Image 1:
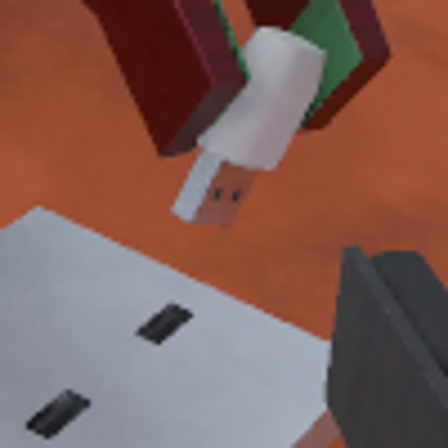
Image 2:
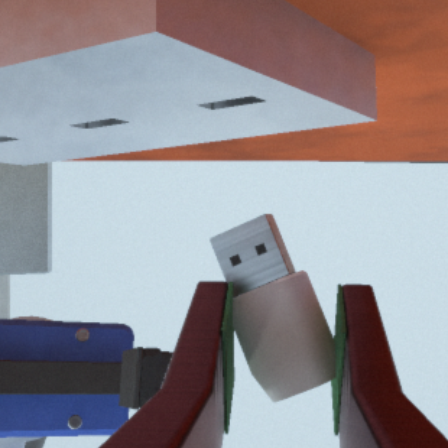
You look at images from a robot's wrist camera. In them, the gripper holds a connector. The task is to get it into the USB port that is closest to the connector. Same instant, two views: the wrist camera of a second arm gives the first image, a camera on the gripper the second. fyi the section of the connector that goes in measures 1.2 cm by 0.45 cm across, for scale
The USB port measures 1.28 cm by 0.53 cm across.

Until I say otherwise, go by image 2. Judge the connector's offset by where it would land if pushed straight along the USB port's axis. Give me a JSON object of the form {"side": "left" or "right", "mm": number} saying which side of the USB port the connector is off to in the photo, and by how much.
{"side": "right", "mm": 1.3}

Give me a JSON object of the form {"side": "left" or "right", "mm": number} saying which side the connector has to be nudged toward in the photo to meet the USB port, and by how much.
{"side": "left", "mm": 1.3}

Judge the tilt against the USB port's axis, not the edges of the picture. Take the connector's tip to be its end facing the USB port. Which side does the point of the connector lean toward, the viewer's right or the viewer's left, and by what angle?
The viewer's left, 20.2°

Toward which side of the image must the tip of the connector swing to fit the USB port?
Right

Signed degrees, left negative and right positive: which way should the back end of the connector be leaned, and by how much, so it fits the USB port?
-20.2°

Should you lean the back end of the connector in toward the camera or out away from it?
away

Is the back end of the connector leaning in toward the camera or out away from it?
toward

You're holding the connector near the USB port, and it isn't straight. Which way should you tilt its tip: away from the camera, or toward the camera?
toward
